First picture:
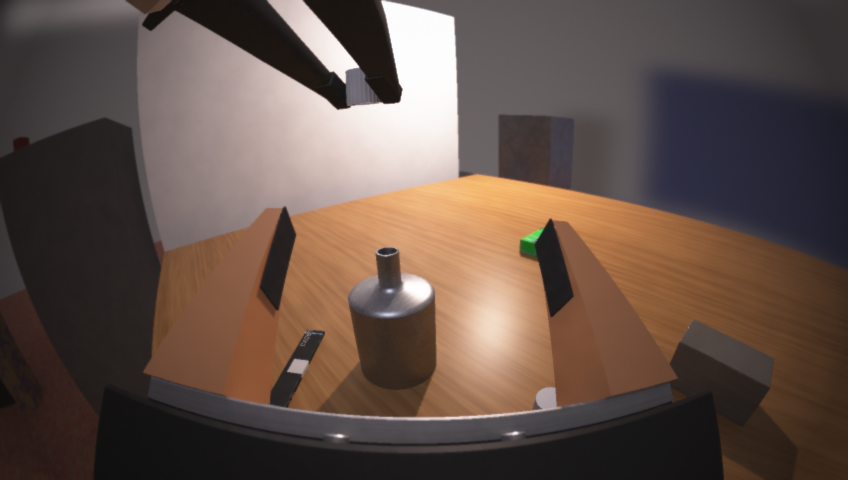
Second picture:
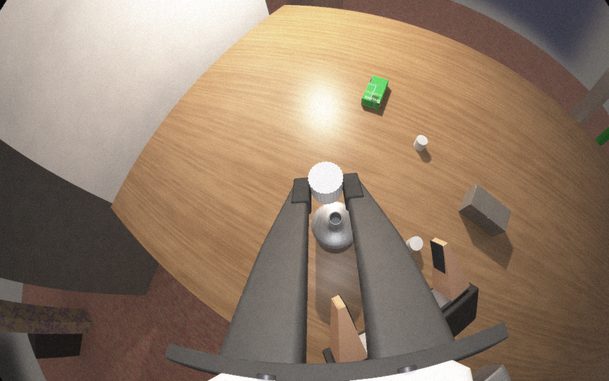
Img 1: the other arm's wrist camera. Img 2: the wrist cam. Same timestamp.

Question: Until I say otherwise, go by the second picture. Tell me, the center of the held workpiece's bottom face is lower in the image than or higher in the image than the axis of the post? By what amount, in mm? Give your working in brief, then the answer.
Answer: Leading end at (326, 189), post at (335, 218)
Gap along the axis ≈ 77.3 mm
Pushed straight on, it lands at (330, 221)
Its miss has a component of 2.9 px down in the image
Scale that way ≈ 1.07 px/mm
Offset = 2.9 / 1.07 = 2.7 mm
Final answer: lower, 2.7 mm
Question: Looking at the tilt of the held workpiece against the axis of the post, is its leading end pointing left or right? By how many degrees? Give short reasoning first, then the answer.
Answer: Leading end at (326, 189)
10 mm back along its center line: (326, 182)
If it were straight, that would be at (326, 182)
The difference has a component of 0.0 px right
At about 1.89 px/mm, that's 0.0 / 1.89 = 0.0 mm
Its top leans asin(0.0 / 10) = 0° that way
Final answer: 0°
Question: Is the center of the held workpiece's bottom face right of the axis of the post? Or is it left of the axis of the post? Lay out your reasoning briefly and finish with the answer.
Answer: Leading end at (326, 189), post at (335, 218)
Gap along the axis ≈ 77.3 mm
Pushed straight on, it lands at (330, 221)
Its miss has a component of 5.5 px left
Scale that way ≈ 1.11 px/mm
Offset = 5.5 / 1.11 = 5.0 mm
Final answer: left
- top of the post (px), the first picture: (387, 251)
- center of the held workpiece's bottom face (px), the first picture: (365, 104)
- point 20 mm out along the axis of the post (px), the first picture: (384, 215)
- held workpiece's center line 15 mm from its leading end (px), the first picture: (363, 74)
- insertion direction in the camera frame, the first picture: [0.04, 0.93, 0.36]
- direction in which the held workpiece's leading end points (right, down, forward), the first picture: [0.04, 0.93, 0.36]
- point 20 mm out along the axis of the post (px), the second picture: (335, 212)
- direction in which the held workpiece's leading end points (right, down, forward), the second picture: [0.13, 0.35, 0.93]
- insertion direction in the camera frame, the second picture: [0.13, 0.35, 0.93]
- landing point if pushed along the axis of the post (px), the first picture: (376, 251)
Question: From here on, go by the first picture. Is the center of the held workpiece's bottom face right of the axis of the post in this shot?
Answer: no
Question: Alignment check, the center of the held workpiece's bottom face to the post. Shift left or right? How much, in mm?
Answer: right, 5.6 mm
